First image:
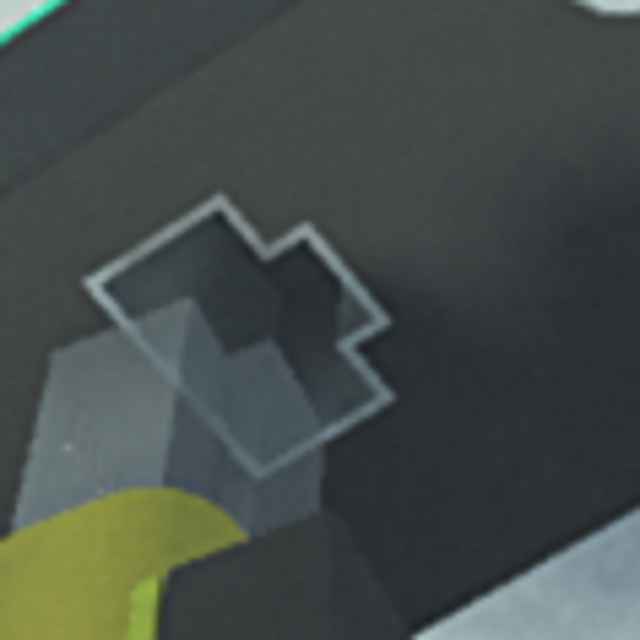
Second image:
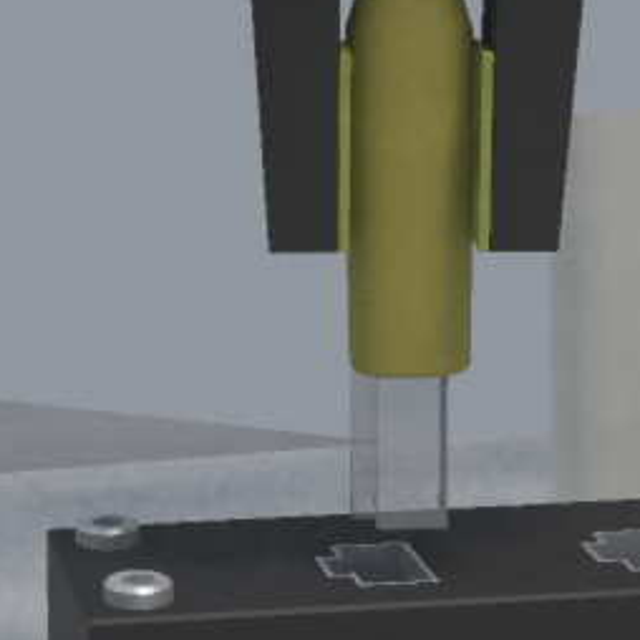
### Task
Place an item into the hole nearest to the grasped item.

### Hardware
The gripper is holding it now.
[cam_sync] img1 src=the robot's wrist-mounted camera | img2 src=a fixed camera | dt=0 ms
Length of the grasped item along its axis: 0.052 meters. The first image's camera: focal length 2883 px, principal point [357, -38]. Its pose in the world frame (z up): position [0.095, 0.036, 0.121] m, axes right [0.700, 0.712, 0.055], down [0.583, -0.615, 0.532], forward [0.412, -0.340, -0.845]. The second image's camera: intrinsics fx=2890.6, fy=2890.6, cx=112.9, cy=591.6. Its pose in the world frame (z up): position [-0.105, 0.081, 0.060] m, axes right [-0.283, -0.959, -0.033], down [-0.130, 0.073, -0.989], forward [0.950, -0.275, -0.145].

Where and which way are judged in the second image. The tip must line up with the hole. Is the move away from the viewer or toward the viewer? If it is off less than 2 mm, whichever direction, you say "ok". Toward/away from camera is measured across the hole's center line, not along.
ok
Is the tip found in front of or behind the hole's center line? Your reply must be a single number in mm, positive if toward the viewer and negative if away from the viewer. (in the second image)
-0.5
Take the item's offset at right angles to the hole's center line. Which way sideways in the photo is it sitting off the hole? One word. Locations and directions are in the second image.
right
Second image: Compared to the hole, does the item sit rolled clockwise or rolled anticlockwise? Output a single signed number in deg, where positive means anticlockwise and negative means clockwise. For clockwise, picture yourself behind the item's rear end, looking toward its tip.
-11
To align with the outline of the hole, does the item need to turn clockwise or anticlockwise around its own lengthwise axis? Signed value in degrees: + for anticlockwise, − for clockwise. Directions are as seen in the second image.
11
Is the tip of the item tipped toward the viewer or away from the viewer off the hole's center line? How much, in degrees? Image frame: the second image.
0°
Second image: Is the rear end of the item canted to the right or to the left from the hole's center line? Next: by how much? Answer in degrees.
1° left
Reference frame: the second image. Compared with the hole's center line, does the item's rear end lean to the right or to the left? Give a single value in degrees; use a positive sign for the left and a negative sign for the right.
1
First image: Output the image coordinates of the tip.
[184, 427]
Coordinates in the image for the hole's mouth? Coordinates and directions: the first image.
[240, 340]
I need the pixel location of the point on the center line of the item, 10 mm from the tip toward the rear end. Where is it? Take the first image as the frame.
[164, 564]
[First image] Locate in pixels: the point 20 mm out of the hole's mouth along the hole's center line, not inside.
[195, 617]
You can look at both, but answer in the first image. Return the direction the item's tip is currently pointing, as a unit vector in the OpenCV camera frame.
[0.03, -0.40, 0.92]
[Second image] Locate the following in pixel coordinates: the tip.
[408, 512]
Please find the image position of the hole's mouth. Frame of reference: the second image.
[383, 564]
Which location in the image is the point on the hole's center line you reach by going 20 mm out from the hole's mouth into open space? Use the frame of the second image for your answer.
[387, 362]
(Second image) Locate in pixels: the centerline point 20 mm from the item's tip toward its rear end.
[408, 309]
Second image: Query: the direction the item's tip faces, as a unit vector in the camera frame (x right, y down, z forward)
[0.03, 0.95, 0.31]
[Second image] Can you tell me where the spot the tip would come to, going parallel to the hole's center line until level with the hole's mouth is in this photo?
[407, 563]
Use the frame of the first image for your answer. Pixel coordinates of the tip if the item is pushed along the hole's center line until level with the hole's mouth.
[196, 364]
